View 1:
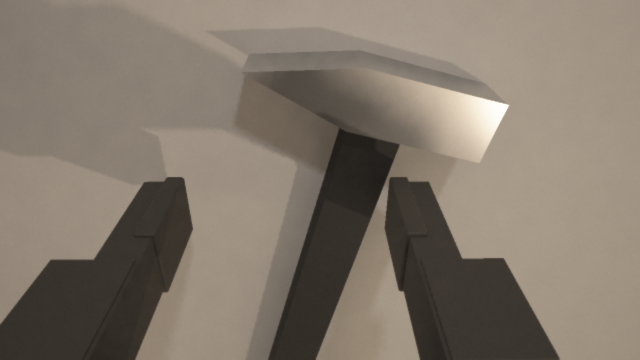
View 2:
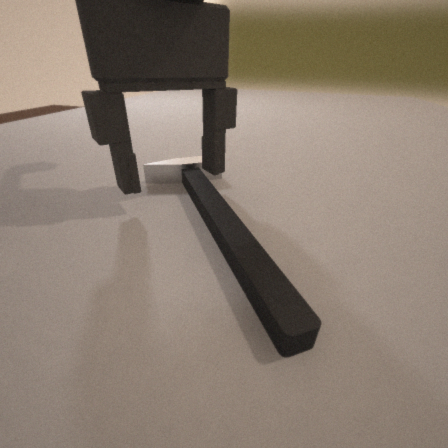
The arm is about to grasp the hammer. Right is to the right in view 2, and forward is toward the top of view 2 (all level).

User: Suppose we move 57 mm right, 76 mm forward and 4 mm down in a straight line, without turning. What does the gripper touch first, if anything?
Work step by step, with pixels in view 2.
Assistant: Path of the gripper's tip: [175, 179] to [232, 159]
Height above the table: 20 mm to 16 mm
After 22 mm, a finger hits the hammer at [222, 162].
Answer: The hammer
